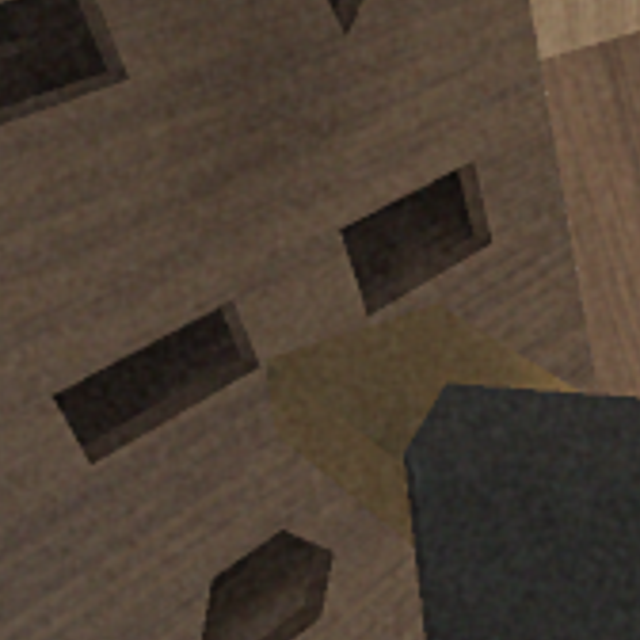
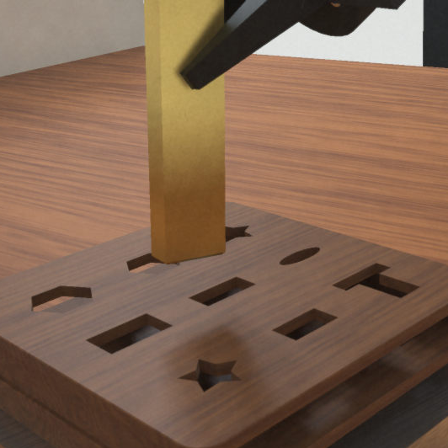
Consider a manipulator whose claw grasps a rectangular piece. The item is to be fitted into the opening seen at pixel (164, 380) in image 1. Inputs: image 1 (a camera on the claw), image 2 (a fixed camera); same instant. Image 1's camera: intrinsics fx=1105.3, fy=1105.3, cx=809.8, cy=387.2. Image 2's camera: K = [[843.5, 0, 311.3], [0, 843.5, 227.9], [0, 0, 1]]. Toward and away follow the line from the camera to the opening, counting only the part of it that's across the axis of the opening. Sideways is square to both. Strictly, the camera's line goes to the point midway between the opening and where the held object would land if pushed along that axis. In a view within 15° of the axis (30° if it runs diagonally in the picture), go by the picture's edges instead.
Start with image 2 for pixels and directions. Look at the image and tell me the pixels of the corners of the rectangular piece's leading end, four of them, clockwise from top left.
(155, 258), (209, 248), (221, 254), (167, 264)

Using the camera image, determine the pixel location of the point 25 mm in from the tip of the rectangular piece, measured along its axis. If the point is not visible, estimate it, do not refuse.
(187, 189)

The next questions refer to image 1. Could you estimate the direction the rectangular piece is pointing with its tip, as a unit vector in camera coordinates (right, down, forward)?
[-0.77, -0.41, 0.50]

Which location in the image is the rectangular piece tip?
(355, 363)

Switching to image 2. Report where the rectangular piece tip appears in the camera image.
(188, 256)

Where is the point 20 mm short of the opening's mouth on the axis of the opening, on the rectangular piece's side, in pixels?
(218, 242)

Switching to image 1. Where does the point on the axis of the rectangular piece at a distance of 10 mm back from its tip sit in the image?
(399, 394)

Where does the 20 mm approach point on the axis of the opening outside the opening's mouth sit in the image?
(256, 433)

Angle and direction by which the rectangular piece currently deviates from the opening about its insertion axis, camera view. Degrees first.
10° clockwise

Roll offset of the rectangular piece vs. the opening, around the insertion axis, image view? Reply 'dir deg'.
cw 10

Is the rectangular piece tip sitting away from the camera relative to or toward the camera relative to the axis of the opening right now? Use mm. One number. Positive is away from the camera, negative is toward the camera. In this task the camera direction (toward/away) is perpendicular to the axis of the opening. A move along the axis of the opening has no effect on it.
7.4

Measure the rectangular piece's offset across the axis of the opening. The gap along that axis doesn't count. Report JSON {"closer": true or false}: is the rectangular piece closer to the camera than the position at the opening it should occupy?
{"closer": false}

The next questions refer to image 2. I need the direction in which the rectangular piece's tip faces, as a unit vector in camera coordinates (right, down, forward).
[-0.02, 0.96, 0.27]

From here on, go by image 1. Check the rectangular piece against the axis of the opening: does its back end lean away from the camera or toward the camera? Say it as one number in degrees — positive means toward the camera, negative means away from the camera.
2

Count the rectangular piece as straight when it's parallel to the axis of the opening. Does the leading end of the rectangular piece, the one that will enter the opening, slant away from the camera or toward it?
away

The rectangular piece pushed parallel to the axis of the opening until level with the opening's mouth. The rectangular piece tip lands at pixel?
(263, 317)

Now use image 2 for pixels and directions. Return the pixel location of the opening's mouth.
(222, 290)

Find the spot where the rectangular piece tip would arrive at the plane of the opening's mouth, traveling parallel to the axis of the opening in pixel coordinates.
(193, 305)

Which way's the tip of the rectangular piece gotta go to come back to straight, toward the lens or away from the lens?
Away

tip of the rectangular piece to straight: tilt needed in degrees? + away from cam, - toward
+5°

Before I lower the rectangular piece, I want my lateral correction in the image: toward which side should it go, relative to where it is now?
The right.
